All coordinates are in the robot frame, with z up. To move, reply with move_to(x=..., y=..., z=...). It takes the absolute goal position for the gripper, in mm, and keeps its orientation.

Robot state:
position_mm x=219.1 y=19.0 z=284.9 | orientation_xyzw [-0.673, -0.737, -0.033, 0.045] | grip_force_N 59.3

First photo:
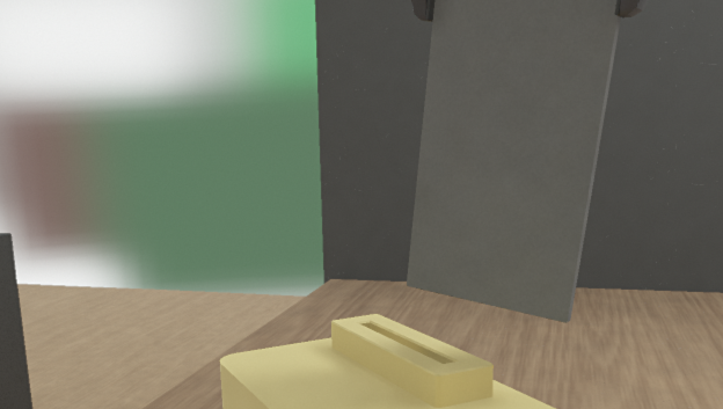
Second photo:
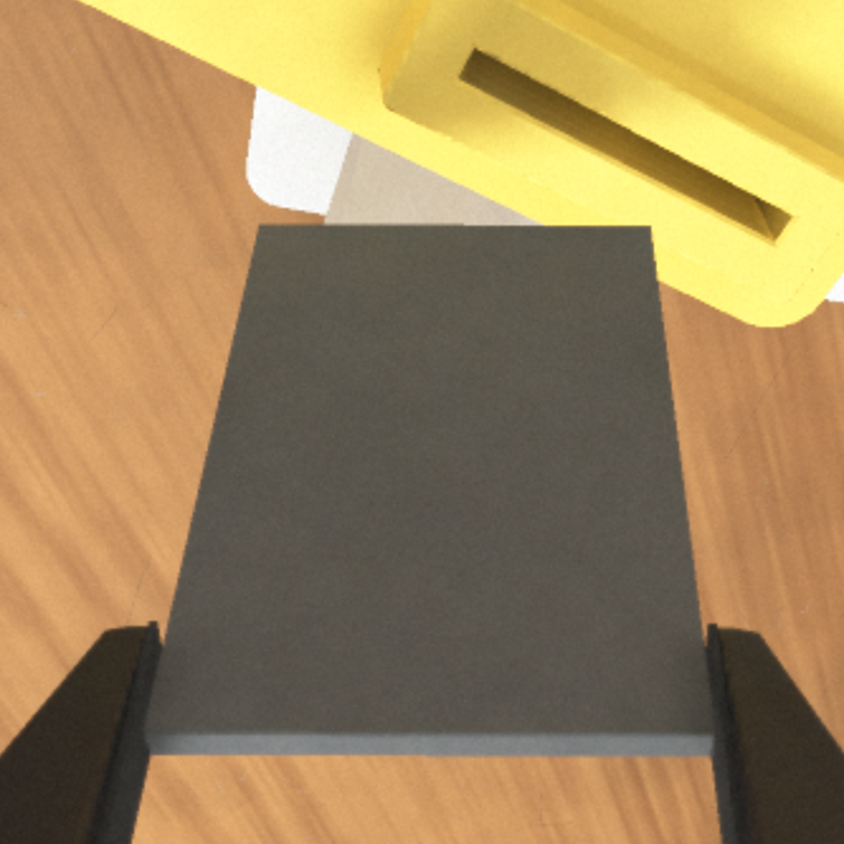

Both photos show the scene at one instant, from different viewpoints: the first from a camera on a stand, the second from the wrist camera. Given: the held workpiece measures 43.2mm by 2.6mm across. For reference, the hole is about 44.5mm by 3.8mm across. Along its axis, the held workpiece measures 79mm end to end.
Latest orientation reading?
[-0.673, -0.737, -0.033, 0.045]
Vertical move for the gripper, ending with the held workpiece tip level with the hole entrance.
move_to(x=219.1, y=19.0, z=272.2)
